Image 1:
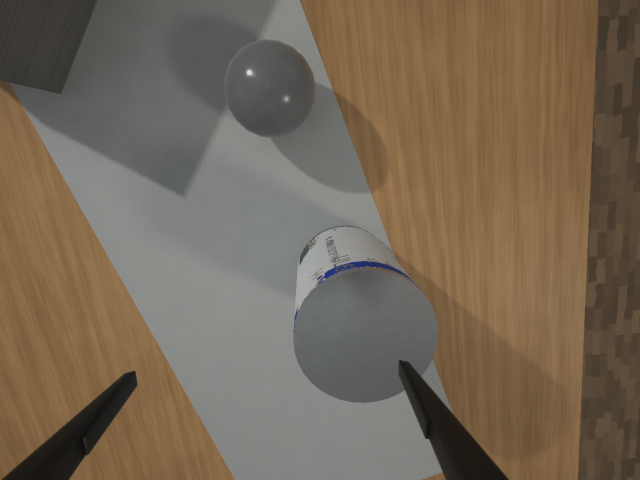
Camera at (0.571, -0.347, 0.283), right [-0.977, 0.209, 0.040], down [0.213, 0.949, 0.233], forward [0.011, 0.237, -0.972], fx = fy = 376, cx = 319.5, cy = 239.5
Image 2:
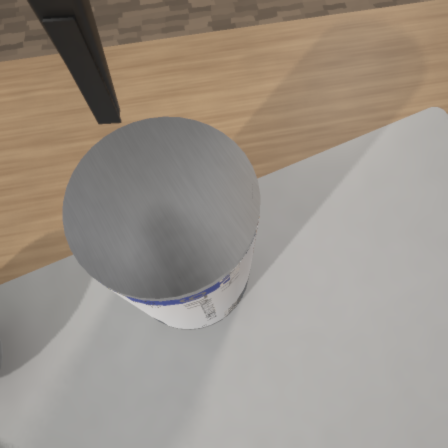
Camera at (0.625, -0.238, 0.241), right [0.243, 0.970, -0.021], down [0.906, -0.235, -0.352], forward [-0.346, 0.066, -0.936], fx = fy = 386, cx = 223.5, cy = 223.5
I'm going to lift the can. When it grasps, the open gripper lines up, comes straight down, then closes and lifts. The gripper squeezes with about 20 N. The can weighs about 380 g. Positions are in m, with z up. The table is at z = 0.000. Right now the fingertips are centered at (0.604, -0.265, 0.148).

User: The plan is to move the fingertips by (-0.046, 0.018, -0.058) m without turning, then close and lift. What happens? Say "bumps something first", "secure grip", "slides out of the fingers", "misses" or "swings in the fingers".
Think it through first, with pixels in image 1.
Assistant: Open fingertips: (273, 325) and (458, 318)
Their height above the table: 0.090 m
Way in: clear.
The fingers overlap it by 0.020 m from their tips.
Width at the pads: 0.073 m
Once gripped, the pads press on it head-on.
Weight: about 380 g
Center of mass: (352, 297), 0.000 m horizontally from the middle of where it's gripped
The pads can hold that.
Answer: secure grip
